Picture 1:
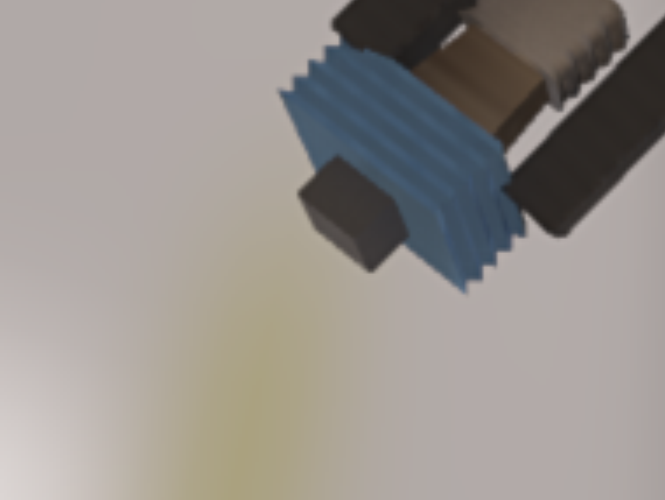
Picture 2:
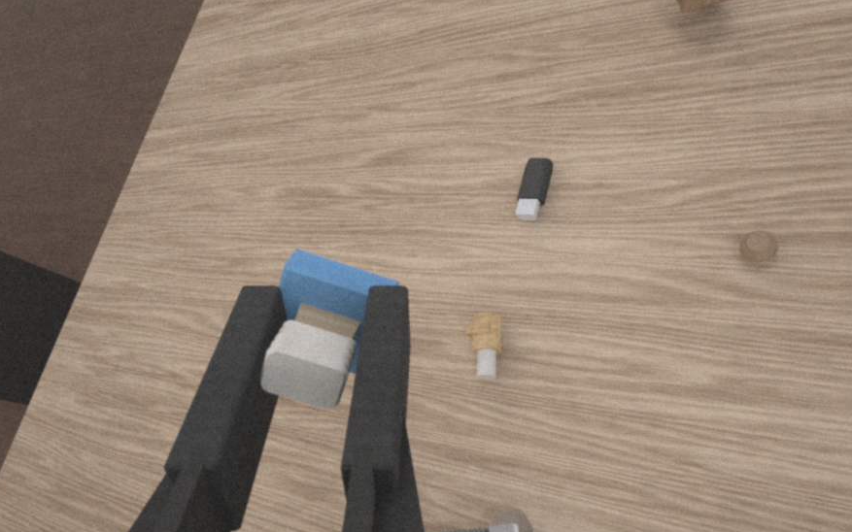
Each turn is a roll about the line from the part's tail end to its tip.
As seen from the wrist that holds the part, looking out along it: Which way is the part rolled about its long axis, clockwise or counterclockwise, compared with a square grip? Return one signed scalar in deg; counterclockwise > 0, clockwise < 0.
-19

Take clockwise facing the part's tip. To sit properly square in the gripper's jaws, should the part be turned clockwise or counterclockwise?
clockwise

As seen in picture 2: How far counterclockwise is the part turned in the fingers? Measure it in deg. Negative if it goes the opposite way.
-19
